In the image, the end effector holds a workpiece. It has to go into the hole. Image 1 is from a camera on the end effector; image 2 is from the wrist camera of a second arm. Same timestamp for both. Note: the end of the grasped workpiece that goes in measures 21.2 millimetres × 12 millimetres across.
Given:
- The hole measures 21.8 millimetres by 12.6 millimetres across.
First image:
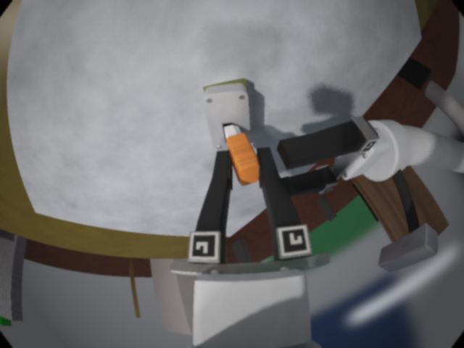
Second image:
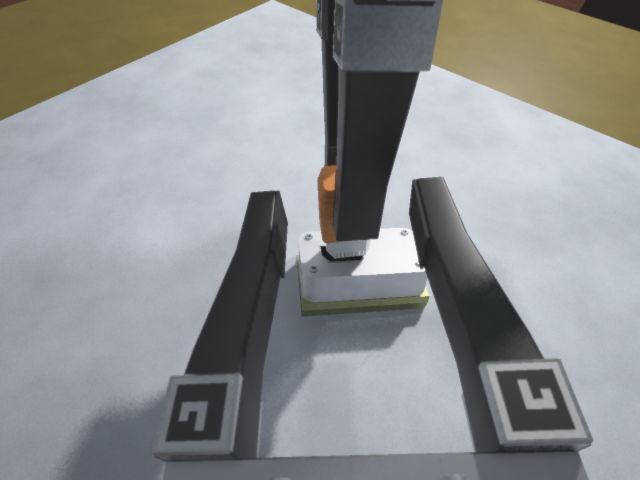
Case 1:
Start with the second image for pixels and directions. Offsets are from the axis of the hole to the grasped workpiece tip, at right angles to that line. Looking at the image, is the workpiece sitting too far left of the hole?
No
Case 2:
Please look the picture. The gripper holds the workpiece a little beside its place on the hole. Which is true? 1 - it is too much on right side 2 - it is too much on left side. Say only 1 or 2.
1
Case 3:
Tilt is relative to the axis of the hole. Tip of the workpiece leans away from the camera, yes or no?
Yes
